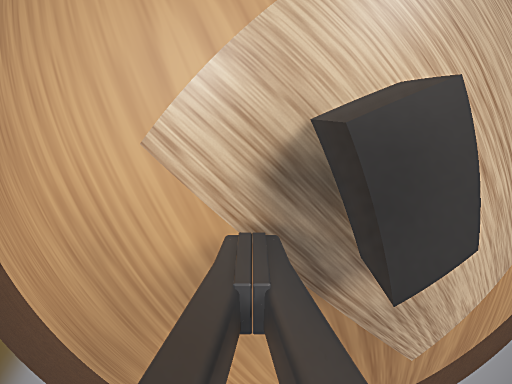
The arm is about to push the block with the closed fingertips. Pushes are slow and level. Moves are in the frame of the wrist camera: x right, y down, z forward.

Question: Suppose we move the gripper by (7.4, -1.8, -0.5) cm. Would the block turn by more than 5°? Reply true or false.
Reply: true

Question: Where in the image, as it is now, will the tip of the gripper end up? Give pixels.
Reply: (417, 209)

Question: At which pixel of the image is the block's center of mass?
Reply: (408, 187)

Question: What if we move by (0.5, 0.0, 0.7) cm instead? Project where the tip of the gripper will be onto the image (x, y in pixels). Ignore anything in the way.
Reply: (263, 252)
